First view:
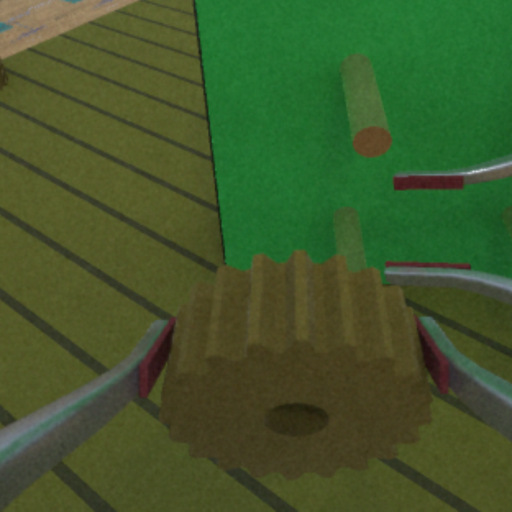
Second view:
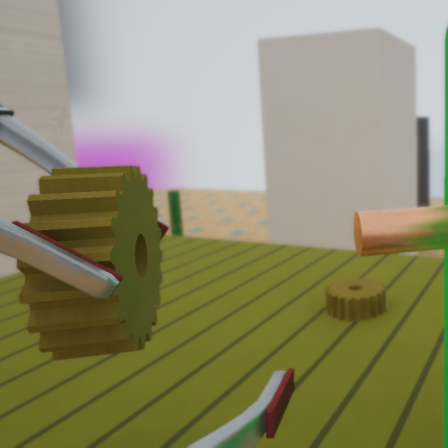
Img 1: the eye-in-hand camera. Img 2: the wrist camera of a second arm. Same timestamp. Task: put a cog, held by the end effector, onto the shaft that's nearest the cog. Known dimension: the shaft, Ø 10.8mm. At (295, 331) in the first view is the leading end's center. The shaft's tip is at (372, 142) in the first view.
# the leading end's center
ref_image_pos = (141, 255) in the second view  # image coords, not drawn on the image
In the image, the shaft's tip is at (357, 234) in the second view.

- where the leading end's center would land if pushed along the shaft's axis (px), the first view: (293, 162)
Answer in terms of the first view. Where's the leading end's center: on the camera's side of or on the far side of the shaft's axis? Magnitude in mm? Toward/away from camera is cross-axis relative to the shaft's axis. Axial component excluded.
far side, 4 mm
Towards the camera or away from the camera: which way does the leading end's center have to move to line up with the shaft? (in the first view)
towards
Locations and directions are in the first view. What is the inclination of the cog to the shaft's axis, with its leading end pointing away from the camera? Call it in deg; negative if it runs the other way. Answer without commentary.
0
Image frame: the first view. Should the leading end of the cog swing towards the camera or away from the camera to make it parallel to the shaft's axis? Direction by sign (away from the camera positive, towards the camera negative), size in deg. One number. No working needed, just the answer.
0
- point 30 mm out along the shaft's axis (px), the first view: (389, 220)
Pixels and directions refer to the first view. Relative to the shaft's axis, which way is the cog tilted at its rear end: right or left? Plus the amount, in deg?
0°
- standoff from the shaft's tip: 53 mm
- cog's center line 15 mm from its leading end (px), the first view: (296, 406)
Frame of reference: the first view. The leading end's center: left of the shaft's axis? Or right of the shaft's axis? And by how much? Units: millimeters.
left, 23 mm
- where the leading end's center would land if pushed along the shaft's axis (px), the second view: (343, 239)
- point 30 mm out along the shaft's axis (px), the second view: (226, 244)
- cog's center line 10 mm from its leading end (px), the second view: (99, 259)
